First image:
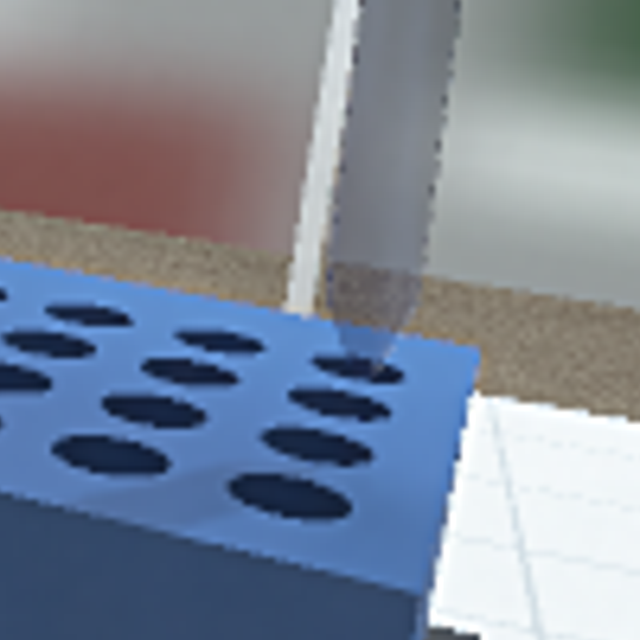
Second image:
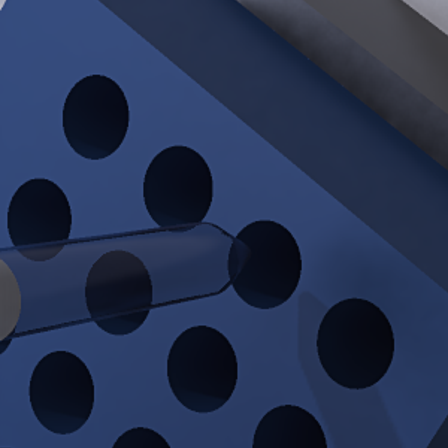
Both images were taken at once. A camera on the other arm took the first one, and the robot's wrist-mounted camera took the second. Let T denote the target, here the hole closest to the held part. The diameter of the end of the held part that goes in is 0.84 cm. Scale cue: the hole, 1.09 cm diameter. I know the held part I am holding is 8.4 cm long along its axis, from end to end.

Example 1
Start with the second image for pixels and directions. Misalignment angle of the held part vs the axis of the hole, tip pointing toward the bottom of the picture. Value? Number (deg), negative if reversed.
-6

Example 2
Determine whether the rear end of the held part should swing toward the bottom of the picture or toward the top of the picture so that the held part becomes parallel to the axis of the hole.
up

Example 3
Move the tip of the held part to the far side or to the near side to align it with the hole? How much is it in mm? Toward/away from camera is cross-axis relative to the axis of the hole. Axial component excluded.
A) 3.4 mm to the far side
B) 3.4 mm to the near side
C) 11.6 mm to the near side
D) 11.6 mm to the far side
A

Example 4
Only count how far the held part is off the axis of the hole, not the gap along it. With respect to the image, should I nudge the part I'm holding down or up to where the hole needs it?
down

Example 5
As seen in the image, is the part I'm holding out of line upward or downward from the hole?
upward

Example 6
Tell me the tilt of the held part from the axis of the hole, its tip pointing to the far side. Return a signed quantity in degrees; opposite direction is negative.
5

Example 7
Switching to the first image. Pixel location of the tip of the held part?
(362, 374)

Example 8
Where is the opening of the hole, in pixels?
(316, 445)

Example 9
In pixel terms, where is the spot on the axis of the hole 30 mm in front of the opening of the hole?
(370, 137)

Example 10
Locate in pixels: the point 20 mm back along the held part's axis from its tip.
(388, 167)

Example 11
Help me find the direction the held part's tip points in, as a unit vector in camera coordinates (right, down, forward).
[-0.02, 0.94, 0.34]

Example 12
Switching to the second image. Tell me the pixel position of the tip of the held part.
(243, 252)

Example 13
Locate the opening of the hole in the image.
(264, 264)

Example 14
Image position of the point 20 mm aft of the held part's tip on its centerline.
(134, 271)

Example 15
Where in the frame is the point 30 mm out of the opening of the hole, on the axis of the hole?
(82, 264)

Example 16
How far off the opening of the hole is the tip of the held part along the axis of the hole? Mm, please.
8.4 mm

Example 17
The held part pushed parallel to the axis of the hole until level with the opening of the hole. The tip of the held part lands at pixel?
(287, 253)

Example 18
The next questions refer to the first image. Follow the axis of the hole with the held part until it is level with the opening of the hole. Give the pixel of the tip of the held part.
(347, 458)

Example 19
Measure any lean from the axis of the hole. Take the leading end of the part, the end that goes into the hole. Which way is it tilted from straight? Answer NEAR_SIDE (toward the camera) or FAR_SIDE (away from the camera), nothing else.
FAR_SIDE
